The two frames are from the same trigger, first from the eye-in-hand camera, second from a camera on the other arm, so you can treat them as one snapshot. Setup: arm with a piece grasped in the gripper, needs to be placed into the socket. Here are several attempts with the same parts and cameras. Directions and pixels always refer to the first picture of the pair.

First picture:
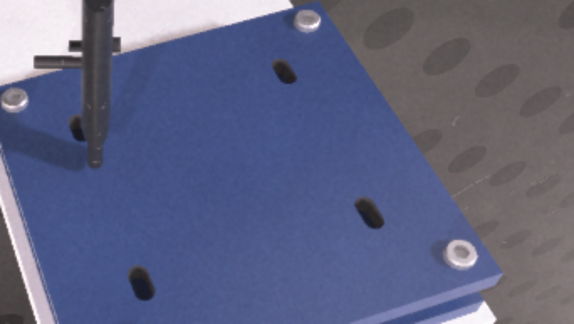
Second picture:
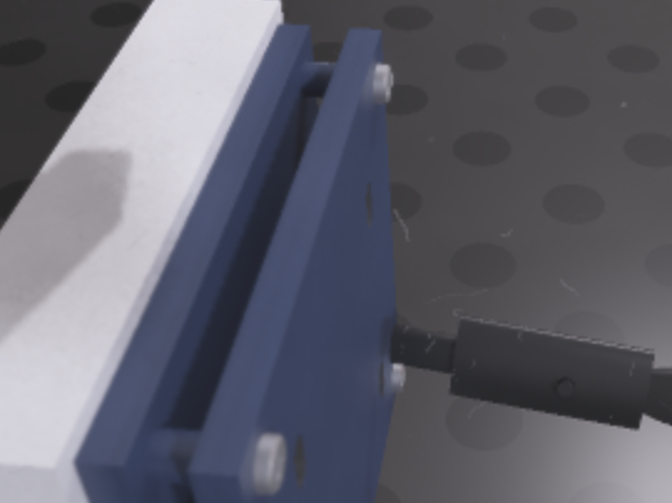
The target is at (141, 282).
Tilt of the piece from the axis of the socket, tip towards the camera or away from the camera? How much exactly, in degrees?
Towards, 5°
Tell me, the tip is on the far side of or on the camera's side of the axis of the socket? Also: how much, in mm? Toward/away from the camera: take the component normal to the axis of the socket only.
Far side, 26.9 mm
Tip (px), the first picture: (95, 156)
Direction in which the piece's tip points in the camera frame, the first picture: [-0.02, 0.64, 0.77]
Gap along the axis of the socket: 2.2 mm

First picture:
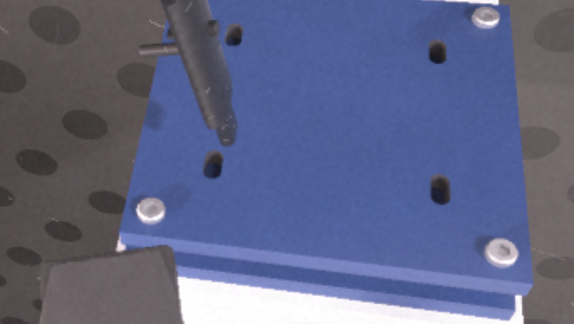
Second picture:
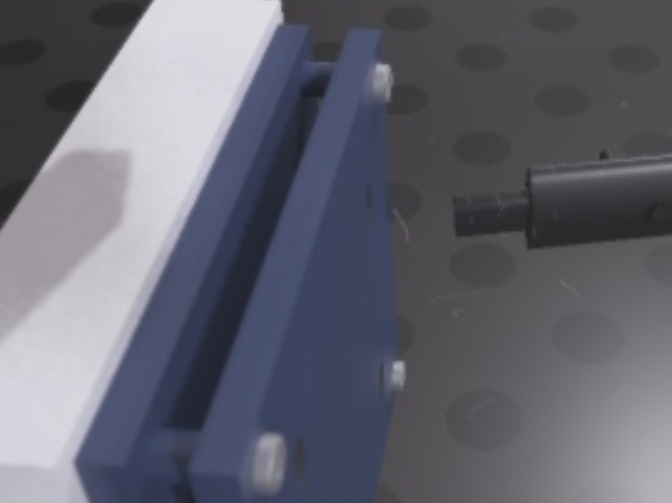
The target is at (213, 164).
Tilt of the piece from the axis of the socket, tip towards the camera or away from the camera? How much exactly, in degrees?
0°
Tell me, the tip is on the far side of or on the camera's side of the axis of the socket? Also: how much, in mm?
Camera's side, 1.9 mm
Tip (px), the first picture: (229, 133)
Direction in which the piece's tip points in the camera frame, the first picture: [0.32, 0.57, 0.76]
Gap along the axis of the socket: 12.6 mm

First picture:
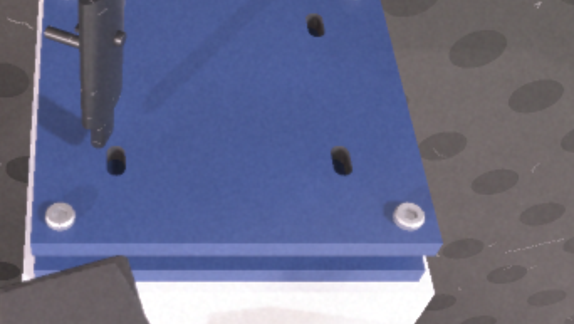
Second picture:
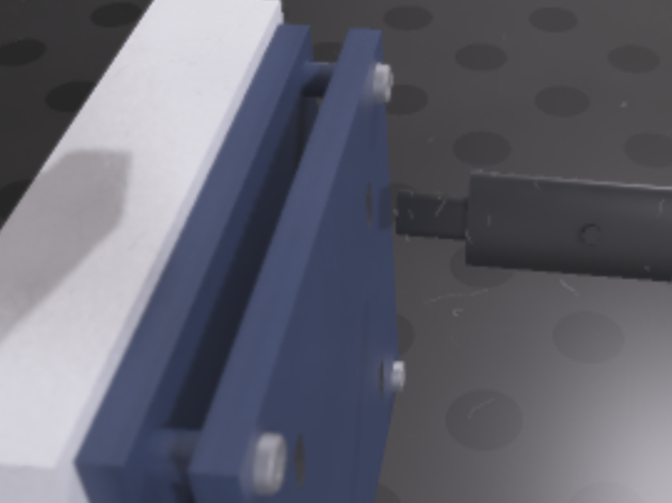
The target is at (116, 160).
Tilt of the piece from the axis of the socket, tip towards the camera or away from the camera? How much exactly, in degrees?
Towards, 1°
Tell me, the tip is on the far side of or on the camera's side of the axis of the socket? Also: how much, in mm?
Far side, 3.2 mm
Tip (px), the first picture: (102, 136)
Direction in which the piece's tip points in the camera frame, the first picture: [0.00, 0.58, 0.82]
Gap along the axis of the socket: 3.6 mm

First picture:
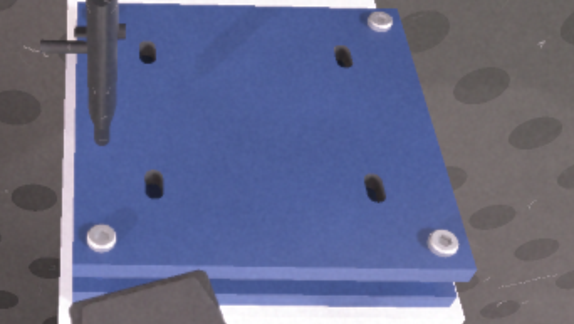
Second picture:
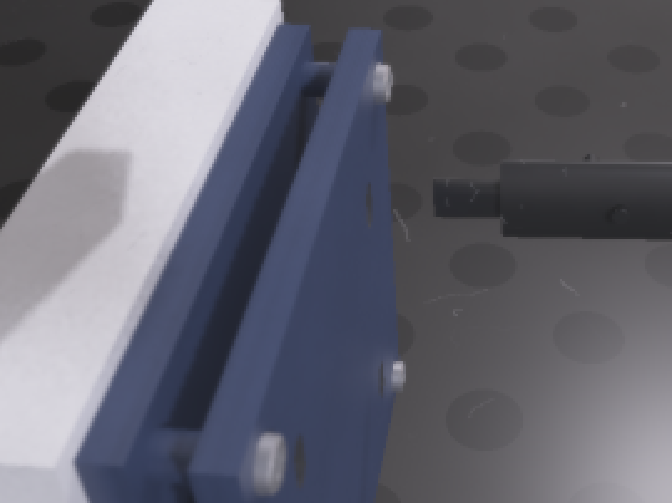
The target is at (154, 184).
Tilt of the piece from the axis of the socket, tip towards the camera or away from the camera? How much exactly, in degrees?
Away, 2°
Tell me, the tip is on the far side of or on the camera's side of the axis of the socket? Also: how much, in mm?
Far side, 5.4 mm
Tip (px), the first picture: (102, 133)
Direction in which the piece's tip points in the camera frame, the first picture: [0.00, 0.57, 0.82]
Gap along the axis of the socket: 7.9 mm

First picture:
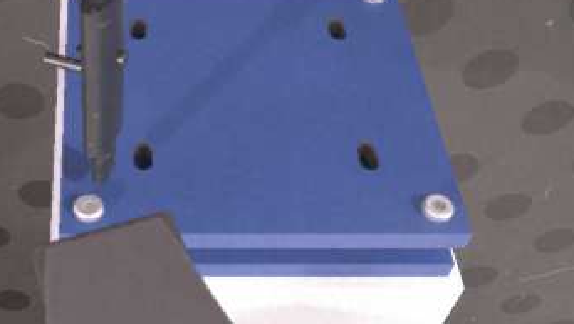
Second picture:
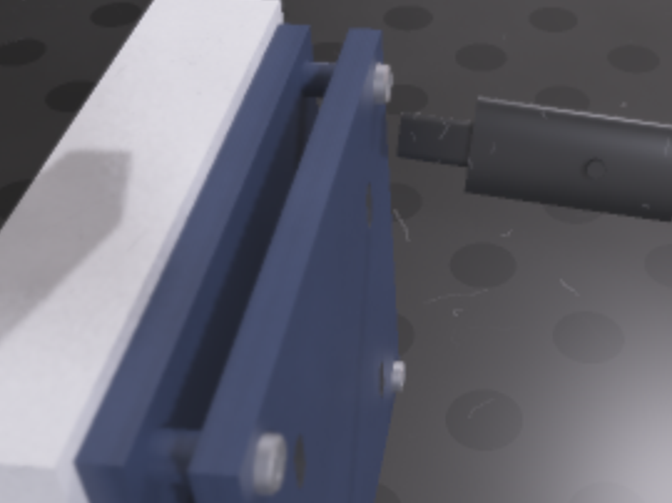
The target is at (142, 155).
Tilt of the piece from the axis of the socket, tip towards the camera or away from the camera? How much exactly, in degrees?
Towards, 6°
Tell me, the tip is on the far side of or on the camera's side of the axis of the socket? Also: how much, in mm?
Camera's side, 7.4 mm
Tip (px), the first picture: (103, 172)
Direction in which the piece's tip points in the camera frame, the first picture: [0.00, 0.69, 0.72]
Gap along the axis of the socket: 3.4 mm

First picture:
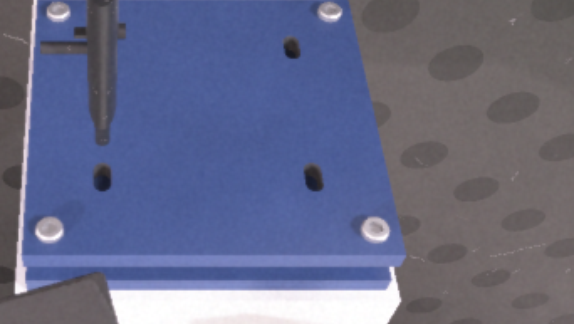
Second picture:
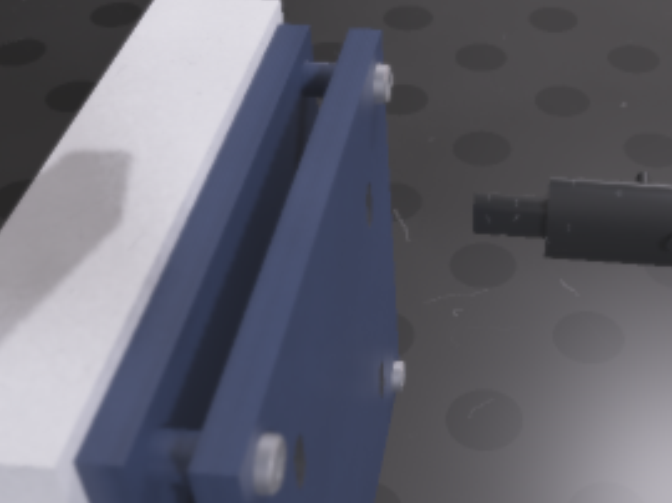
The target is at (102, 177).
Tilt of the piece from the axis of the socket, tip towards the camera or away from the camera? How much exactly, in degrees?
0°
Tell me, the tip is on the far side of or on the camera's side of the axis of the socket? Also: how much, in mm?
0.0 mm
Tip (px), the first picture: (102, 133)
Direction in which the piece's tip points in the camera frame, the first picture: [0.00, 0.57, 0.82]
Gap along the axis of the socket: 15.0 mm
